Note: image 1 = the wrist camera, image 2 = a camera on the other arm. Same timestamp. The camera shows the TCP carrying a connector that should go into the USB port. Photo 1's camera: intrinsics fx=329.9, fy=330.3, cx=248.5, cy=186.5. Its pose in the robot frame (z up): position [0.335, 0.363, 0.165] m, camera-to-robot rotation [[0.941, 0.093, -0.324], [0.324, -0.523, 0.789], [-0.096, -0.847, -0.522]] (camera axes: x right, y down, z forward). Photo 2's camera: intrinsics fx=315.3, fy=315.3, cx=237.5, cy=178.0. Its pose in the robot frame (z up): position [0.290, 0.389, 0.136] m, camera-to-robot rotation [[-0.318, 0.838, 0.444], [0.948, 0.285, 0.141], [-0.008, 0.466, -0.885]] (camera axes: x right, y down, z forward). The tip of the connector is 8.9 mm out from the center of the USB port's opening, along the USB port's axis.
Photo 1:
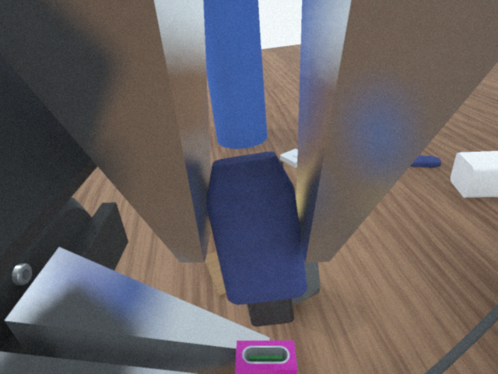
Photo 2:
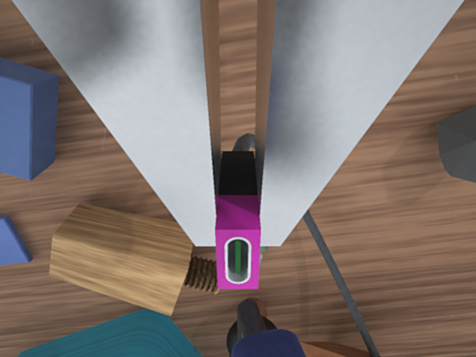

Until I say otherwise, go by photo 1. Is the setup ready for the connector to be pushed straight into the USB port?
No. Swing the connector's back end 10 degrees to the right and 11 degrees toward the viewer, pivoting on its tip. Shift the connector 1.2 mm to the left and 1.2 mm toward the viewer. Then guide it straight in.
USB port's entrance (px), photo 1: (265, 354)
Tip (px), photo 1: (272, 321)
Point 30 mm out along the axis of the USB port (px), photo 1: (268, 239)
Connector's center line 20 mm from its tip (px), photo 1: (255, 226)
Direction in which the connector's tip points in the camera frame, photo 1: [0.17, 0.93, 0.32]
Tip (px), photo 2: (247, 324)
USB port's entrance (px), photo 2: (238, 261)
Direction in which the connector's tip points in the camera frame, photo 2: [-0.21, -0.39, 0.90]
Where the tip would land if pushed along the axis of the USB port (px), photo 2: (245, 267)
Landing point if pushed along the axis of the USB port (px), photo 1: (271, 349)
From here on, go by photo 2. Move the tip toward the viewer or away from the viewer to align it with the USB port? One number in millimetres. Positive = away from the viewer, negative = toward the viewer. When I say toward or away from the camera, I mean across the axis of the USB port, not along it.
-1.3
